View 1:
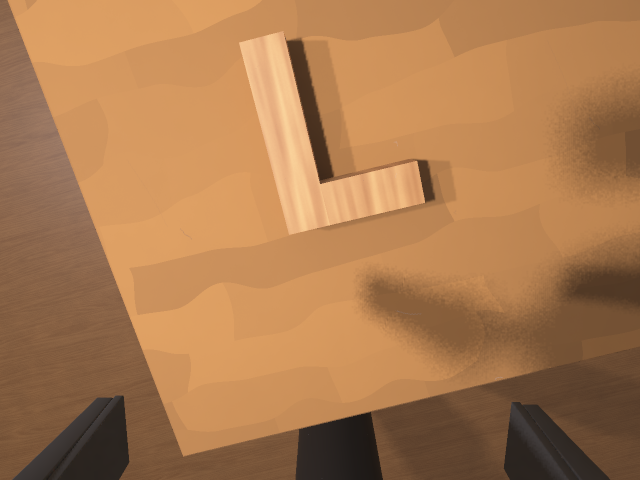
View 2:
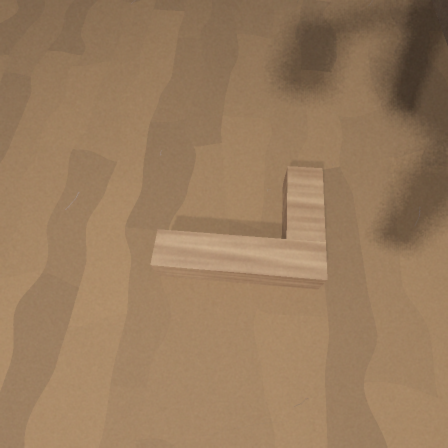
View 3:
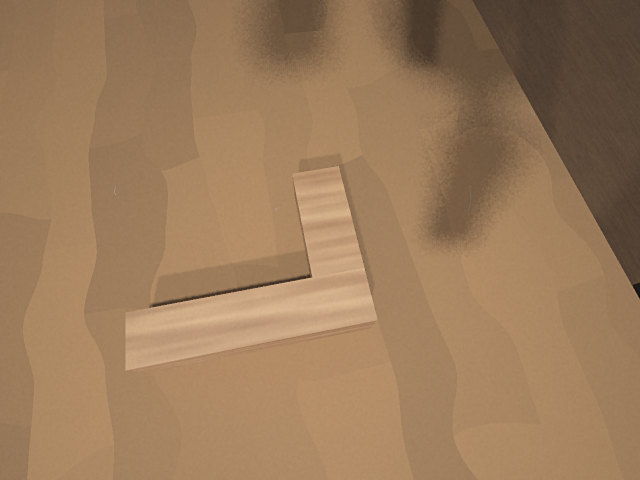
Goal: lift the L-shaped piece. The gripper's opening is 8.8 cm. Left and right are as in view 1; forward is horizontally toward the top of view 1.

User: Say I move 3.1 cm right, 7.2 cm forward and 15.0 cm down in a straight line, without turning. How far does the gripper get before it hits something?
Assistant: All the way
